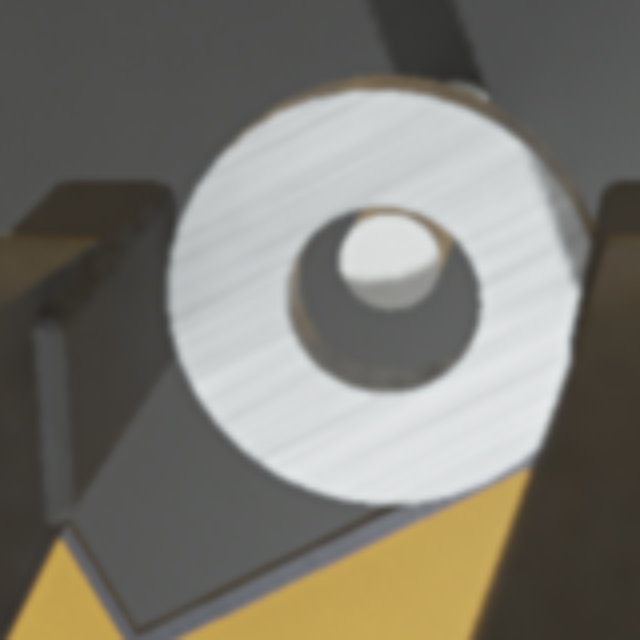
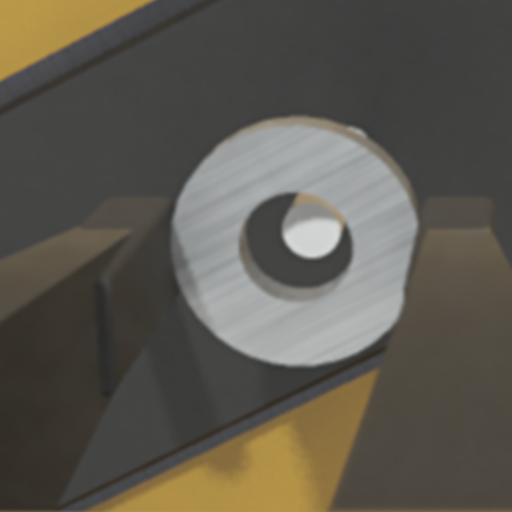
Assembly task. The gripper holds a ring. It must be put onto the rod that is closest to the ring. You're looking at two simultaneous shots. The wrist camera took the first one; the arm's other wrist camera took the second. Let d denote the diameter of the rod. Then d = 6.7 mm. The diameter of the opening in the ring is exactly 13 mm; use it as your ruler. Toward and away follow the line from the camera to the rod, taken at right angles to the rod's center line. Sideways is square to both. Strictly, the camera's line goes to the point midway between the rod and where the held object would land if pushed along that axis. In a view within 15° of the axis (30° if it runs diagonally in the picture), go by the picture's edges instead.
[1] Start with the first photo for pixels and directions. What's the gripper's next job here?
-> It's lined up and straight, so push it straight on.
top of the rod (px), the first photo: (390, 262)
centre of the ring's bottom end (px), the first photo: (394, 279)
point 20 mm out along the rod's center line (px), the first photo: (348, 353)
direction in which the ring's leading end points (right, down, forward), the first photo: [0.00, -0.24, 0.97]
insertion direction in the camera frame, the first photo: [0.00, -0.24, 0.97]
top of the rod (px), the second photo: (311, 229)
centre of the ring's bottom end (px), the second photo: (301, 235)
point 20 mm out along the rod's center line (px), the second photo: (286, 281)
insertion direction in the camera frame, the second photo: [0.00, -0.24, 0.97]
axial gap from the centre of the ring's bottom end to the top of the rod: 3.3 mm
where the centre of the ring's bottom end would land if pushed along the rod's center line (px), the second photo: (305, 227)
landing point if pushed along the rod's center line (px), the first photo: (400, 265)
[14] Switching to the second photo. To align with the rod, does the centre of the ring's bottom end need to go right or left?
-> right
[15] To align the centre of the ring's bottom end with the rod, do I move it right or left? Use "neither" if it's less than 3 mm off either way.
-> neither
